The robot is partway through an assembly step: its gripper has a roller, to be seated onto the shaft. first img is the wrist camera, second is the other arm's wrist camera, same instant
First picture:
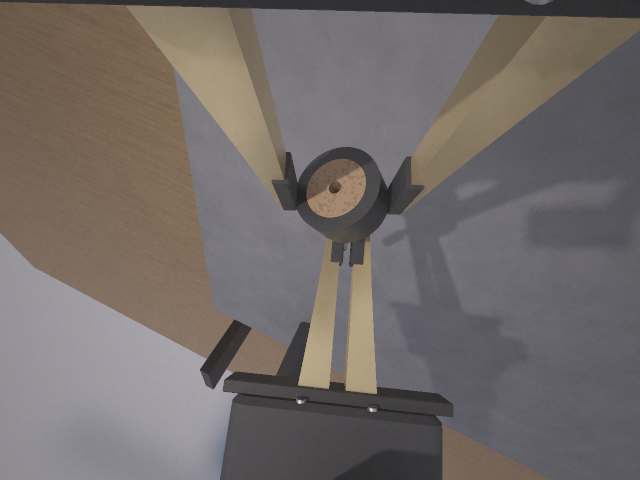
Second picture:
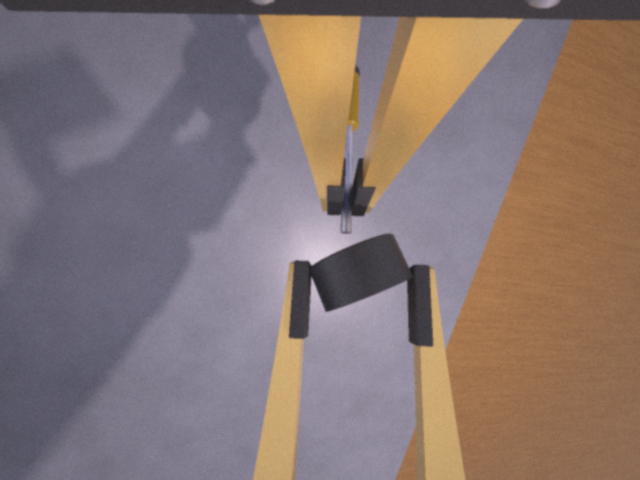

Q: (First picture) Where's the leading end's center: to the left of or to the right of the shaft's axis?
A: left

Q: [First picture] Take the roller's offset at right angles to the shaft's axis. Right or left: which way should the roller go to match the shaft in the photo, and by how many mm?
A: Right, 2 mm
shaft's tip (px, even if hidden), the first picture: [352, 212]
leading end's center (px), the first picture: [349, 204]
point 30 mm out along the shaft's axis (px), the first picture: [359, 189]
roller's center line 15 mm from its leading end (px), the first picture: [338, 192]
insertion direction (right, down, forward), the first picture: [0.01, 0.23, 0.97]
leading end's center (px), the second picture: [350, 251]
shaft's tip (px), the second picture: [345, 232]
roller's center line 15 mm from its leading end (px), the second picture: [363, 283]
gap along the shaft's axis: 9 mm
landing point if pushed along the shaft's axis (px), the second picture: [350, 233]
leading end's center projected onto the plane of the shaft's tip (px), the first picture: [347, 210]

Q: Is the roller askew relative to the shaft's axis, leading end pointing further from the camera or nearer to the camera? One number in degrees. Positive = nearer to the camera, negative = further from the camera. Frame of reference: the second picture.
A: 4
